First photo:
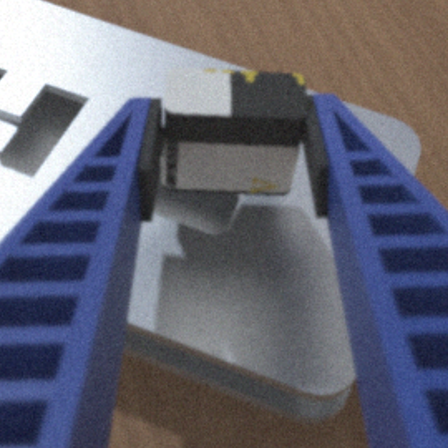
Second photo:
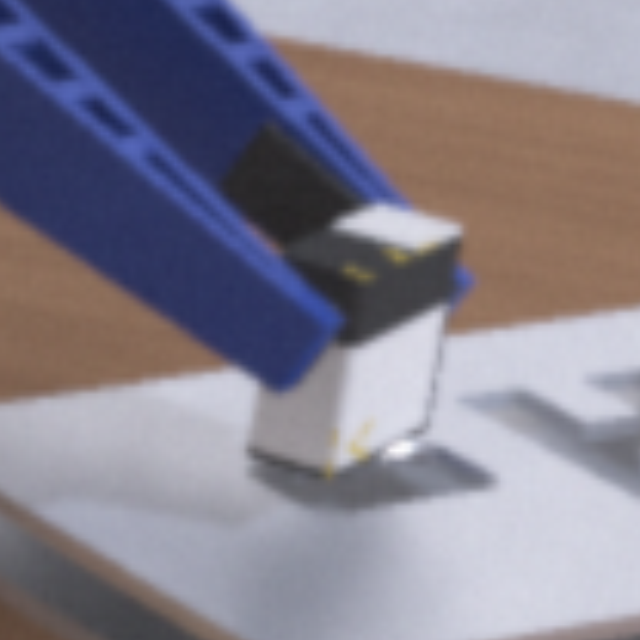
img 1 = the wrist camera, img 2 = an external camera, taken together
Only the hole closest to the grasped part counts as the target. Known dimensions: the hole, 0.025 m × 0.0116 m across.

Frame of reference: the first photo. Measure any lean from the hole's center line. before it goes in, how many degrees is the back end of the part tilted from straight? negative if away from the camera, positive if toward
+2°
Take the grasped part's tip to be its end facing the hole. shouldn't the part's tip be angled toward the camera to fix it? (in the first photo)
yes
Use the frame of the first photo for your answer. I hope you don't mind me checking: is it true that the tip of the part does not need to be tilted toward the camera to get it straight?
No
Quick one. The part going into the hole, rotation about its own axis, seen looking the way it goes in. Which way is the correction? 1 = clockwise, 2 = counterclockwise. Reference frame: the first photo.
1
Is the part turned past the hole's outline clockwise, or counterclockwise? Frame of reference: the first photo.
counterclockwise
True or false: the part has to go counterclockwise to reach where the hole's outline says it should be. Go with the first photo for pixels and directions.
False.
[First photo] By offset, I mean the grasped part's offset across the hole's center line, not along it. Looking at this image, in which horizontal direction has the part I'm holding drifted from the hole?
To the right.
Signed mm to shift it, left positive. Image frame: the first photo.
10 mm
